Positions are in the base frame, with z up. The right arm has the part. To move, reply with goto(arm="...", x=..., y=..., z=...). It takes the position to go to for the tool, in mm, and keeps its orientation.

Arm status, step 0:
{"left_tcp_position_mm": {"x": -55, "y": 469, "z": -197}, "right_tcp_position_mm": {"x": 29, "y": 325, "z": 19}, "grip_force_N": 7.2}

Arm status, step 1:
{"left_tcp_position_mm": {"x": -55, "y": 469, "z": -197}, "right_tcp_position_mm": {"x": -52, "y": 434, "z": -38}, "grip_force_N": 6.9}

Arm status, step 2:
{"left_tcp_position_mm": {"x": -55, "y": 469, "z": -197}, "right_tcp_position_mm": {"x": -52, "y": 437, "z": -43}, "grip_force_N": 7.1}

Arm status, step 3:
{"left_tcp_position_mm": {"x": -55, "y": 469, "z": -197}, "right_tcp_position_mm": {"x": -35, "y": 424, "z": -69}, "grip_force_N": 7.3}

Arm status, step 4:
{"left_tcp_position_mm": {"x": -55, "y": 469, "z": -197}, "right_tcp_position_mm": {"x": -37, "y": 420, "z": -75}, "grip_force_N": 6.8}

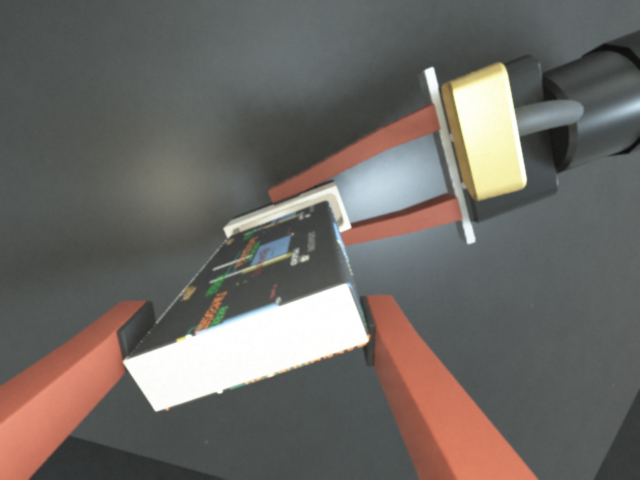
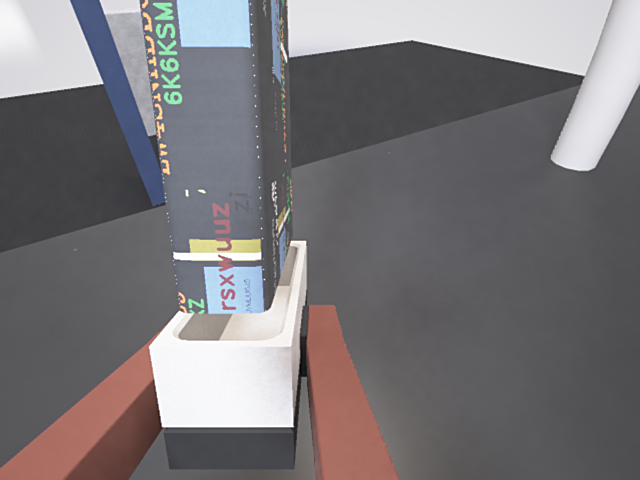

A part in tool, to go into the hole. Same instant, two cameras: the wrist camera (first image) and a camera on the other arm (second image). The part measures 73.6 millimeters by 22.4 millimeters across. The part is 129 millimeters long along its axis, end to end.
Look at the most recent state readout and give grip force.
6.8 N
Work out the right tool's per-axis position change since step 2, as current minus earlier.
{"x": 15, "y": -17, "z": -32}
